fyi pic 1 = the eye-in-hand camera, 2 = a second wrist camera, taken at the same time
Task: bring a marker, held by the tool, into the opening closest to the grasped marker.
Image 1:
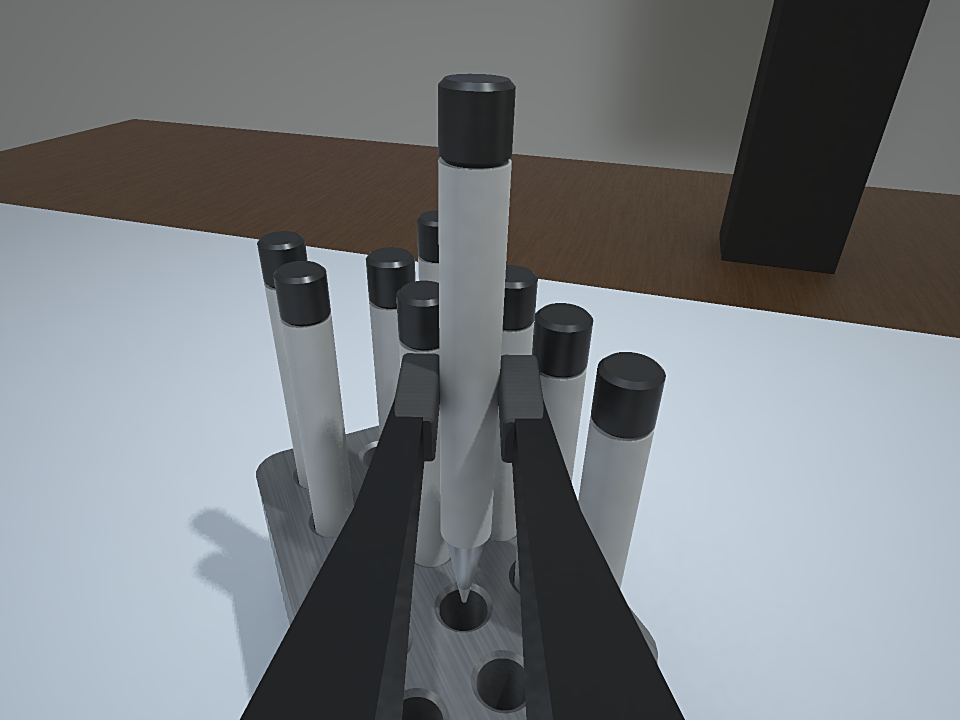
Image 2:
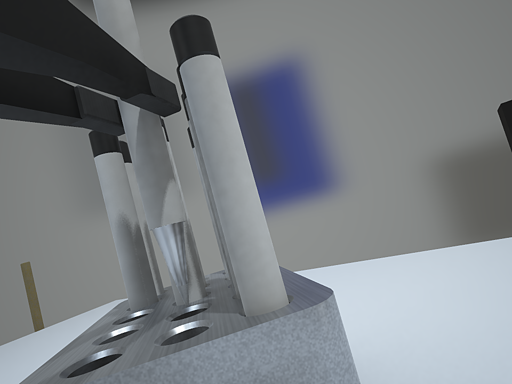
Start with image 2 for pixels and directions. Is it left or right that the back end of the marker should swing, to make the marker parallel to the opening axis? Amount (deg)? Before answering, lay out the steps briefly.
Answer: Lower end at [187, 304]
50 mm back along its center line: [150, 157]
If it were straight, that would be at [149, 157]
The difference has a component of 1.0 px right
At about 3.09 px/mm, that's 1.0 / 3.09 = 0.3 mm
Its back end leans asin(0.3 / 50) = 0° that way
Final answer: 0°

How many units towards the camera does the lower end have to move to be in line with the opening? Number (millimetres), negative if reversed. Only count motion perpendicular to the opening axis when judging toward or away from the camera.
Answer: -0.1
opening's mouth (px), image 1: [463, 606]
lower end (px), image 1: [464, 600]
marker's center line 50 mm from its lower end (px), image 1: [467, 452]
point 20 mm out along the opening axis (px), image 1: [464, 553]
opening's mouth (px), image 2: [188, 311]
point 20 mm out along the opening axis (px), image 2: [173, 251]
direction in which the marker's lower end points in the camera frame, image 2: [0.26, 0.96, -0.08]
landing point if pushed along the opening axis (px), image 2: [189, 311]
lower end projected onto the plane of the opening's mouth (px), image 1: [464, 606]
